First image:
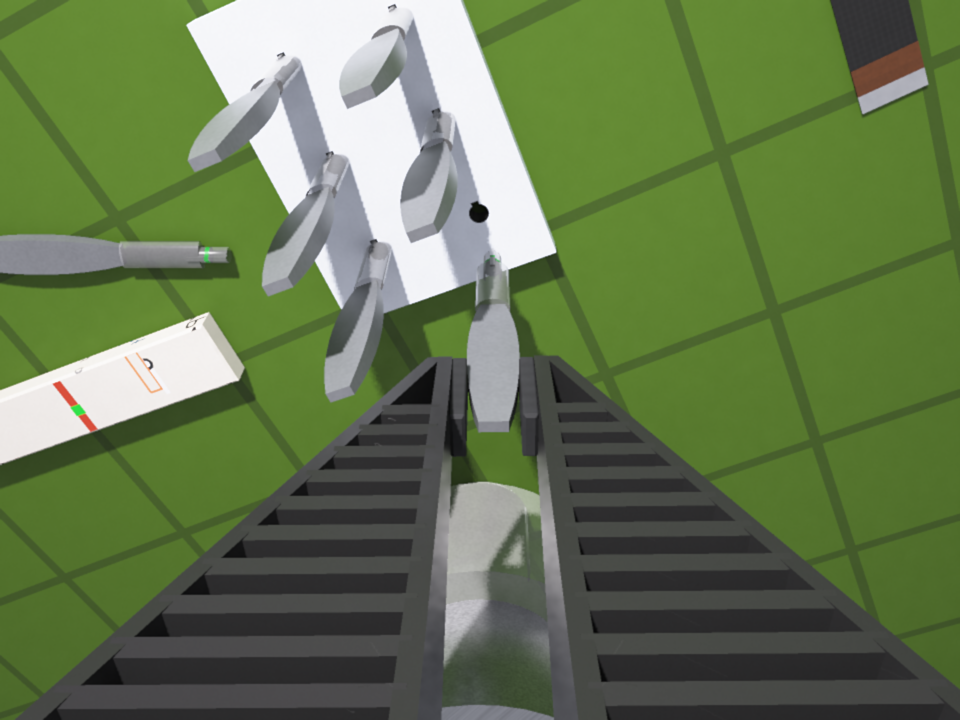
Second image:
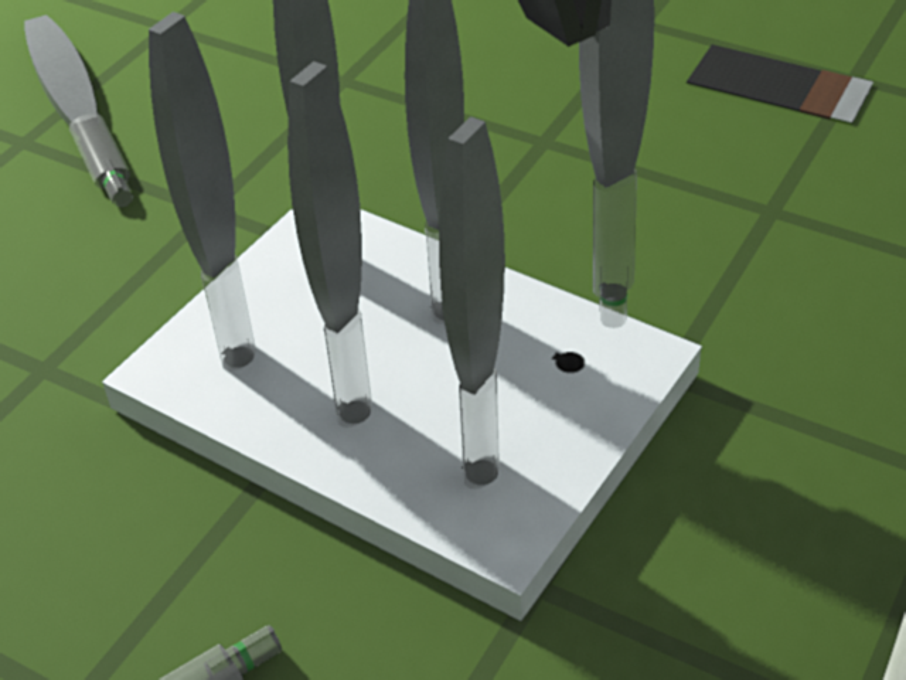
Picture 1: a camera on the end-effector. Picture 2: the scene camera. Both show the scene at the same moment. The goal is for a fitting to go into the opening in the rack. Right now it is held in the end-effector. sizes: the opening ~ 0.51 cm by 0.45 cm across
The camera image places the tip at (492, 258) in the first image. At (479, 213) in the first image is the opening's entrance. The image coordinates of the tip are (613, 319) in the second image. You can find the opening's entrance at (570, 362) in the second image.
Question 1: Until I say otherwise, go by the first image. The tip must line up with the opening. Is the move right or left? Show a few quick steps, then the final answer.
Tip at (492, 258), opening at (479, 213)
Gap along the axis ≈ 11.7 mm
Pushed straight in, it lands at (492, 237)
Its miss has a component of 13.5 px right
Scale that way ≈ 4.36 px/mm
Offset = 13.5 / 4.36 = 3.1 mm
So: Left
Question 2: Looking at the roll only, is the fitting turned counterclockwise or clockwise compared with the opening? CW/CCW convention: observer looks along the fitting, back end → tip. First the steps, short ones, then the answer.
Across its tip, its midline runs from (483, 258) to (501, 258)
Matched to the opening, that would run from (484, 261) to (500, 255)
So it's rolled about 21° clockwise
So: Clockwise
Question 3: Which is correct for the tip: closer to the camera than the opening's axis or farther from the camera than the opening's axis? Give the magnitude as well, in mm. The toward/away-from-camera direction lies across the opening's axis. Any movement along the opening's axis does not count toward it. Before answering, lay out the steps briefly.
The first image: tip at (492, 258), opening at (479, 213)
The second image: tip at (613, 319), opening at (570, 362)
Let g be the gap along the axis, d the offset away from the first image's camera, and s the offset to the right in the first image
s ≈ 3.1 mm
In the first image it looks 9.7 mm out along the axis: 0.37 g + 0.93 d - 0.02 s = 9.7
In the second image it looks 6.3 mm out along the axis: 0.69 g - 0.56 d + 0.46 s = 6.3
Solving: g = 11.8 mm, d = 5.8 mm
So: Farther, 5.8 mm
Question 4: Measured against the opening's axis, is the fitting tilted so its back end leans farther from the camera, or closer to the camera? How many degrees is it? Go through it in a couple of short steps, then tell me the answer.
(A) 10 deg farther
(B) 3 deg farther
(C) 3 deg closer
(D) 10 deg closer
Tip at (492, 258)
50 mm back along its center line: (493, 372)
If it were straight, that would be at (493, 383)
The difference has a component of 11.3 px closer to the camera
At about 4.99 px/mm, that's 11.3 / 4.99 = 2.3 mm
Its back end leans asin(2.3 / 50) = 3° that way, so its tip points farther from the camera
So: C
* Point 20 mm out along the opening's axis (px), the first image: (478, 249)
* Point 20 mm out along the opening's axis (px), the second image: (572, 264)
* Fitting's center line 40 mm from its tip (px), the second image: (616, 84)
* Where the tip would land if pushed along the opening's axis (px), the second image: (610, 375)
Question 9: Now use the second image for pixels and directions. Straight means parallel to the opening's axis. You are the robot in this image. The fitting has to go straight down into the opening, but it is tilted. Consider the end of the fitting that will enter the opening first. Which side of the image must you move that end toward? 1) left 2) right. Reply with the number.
1
